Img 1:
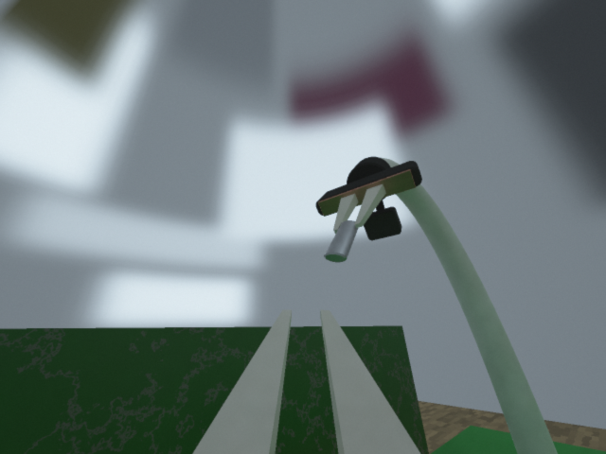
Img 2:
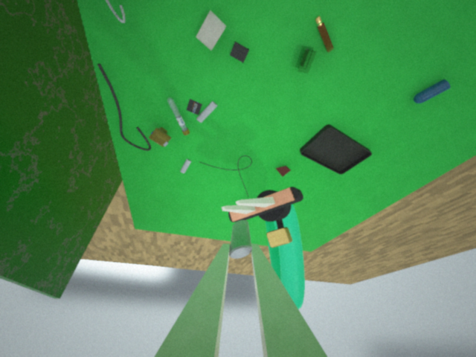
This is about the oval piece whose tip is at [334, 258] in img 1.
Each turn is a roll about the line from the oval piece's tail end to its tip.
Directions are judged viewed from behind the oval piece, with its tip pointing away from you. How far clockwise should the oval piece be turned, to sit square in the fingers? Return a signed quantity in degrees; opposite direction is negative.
19
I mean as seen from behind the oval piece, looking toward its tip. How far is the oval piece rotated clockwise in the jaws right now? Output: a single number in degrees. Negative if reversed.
-19
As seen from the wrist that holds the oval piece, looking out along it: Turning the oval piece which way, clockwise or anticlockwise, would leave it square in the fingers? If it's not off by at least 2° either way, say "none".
Clockwise
